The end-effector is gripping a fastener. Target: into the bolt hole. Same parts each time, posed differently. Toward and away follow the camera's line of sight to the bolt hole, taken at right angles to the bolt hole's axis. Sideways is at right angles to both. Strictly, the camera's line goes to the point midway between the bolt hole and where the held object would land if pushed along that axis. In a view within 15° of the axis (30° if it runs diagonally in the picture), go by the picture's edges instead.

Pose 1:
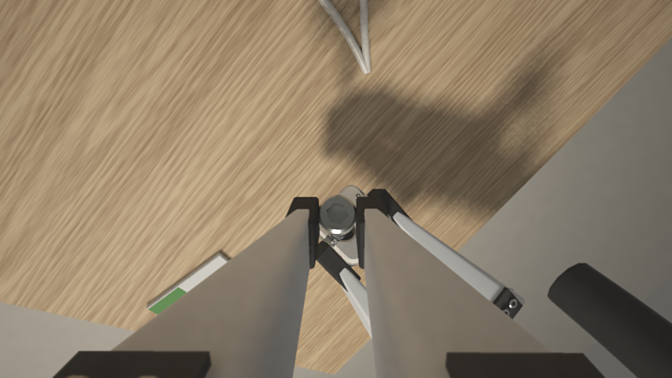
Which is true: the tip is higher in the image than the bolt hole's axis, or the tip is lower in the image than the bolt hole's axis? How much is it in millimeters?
lower, 1.7 mm

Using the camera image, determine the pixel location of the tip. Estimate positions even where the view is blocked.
(337, 230)

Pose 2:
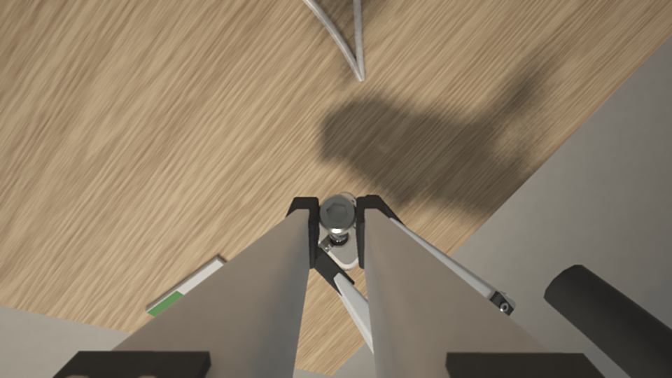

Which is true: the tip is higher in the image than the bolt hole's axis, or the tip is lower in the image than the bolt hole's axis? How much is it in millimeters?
0.0 mm

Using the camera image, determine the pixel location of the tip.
(338, 232)

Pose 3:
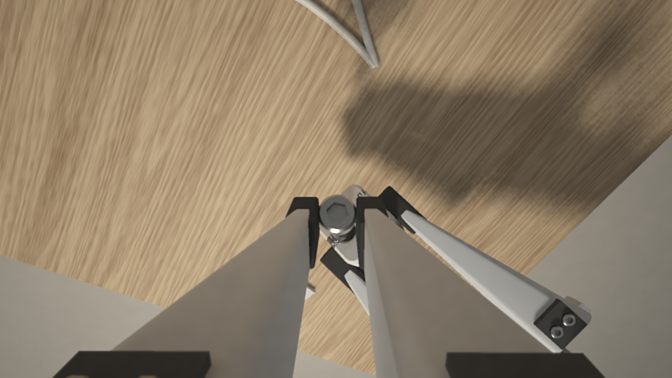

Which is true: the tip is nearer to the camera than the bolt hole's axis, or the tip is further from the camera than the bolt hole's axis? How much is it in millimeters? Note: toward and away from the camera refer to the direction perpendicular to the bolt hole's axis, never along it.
further, 1.4 mm

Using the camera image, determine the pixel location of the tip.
(338, 232)

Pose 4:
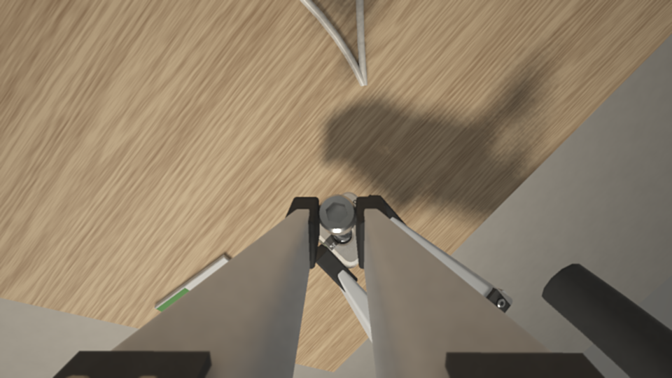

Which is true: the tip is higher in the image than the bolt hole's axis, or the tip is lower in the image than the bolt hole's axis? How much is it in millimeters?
lower, 2.2 mm

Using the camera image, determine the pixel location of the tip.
(342, 232)

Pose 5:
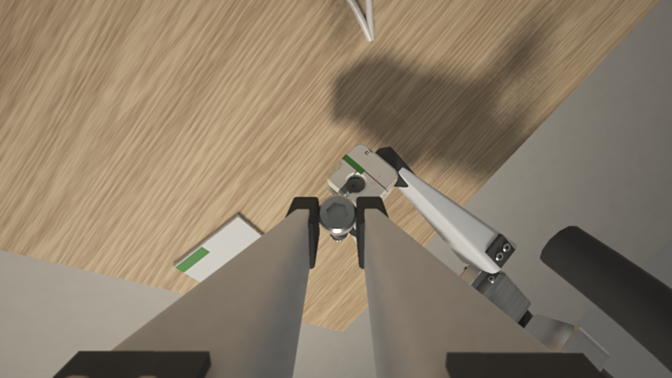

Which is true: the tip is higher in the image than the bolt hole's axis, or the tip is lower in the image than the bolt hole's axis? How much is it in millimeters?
lower, 31.5 mm

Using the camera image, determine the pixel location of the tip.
(338, 232)

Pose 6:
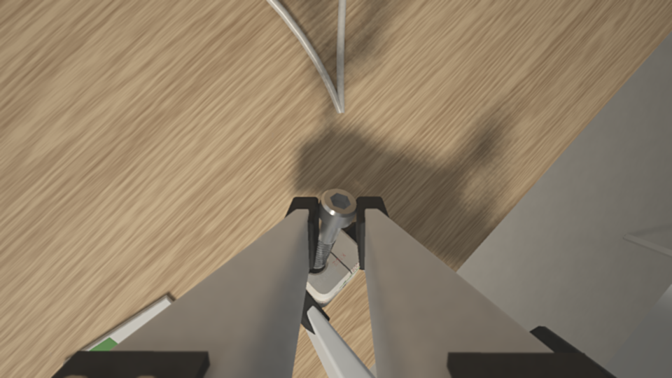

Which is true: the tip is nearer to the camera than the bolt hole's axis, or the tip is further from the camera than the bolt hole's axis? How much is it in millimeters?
nearer, 0.1 mm

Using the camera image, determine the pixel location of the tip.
(315, 260)

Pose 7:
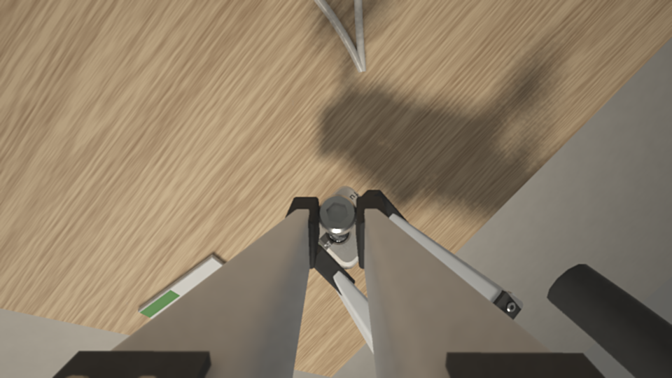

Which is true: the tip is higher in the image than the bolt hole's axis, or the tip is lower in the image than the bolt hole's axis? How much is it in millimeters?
lower, 0.4 mm

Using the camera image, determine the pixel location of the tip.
(338, 232)

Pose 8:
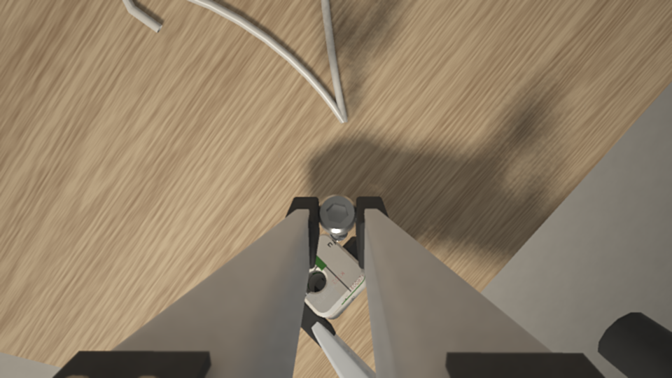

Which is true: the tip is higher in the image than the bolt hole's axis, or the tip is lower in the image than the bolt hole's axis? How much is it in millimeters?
higher, 22.7 mm

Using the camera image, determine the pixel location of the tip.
(338, 232)
